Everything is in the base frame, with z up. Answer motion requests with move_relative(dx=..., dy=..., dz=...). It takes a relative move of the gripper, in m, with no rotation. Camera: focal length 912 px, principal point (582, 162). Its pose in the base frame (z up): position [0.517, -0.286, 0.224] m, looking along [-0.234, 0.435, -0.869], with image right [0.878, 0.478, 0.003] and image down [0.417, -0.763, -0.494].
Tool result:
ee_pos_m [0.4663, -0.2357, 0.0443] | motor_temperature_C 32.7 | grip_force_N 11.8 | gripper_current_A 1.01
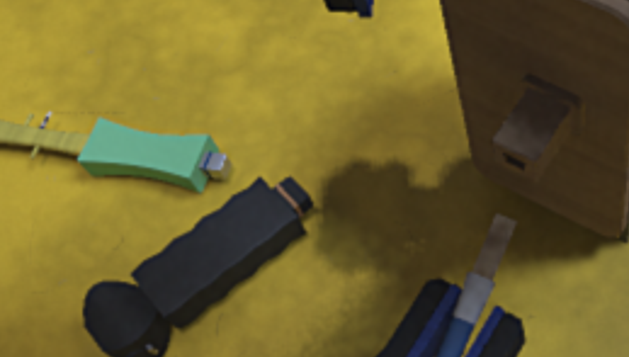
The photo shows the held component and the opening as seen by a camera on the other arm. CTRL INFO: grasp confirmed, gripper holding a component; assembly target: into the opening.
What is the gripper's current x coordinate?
0.4663
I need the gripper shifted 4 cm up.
move_relative(dx=0.0000, dy=0.0000, dz=0.0400)
